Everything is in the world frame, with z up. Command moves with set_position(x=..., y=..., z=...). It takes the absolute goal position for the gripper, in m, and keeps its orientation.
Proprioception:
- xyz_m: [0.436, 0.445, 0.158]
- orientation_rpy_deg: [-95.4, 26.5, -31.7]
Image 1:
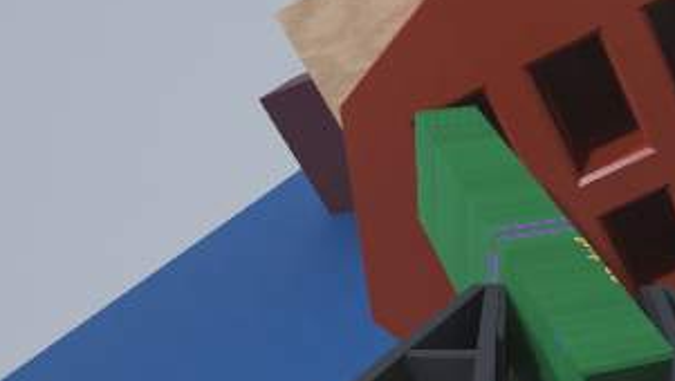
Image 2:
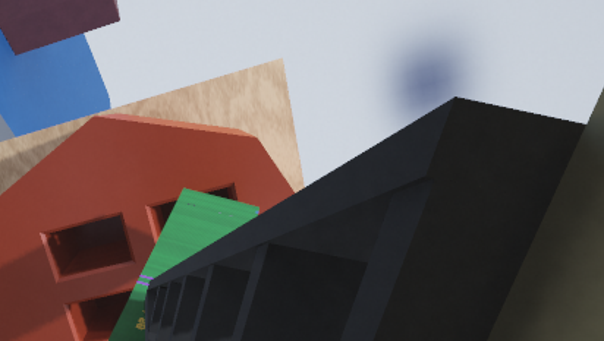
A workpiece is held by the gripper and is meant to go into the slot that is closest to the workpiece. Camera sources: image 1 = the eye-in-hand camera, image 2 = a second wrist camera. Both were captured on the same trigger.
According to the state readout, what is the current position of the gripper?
[0.436, 0.445, 0.158]
